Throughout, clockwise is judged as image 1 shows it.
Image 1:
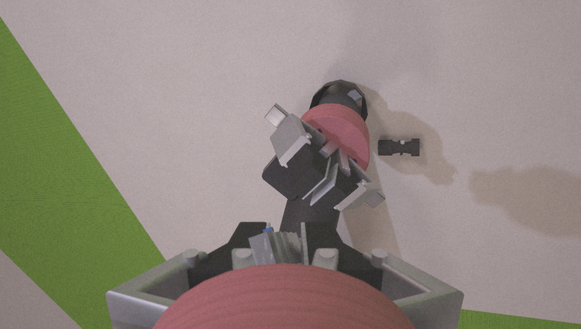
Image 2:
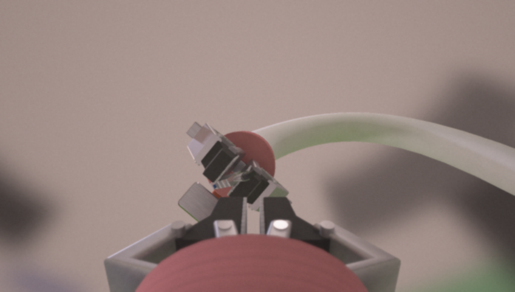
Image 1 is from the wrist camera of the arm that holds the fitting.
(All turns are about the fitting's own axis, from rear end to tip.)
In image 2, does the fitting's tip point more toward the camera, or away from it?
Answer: Toward
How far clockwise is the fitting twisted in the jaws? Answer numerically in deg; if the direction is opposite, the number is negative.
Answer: -18
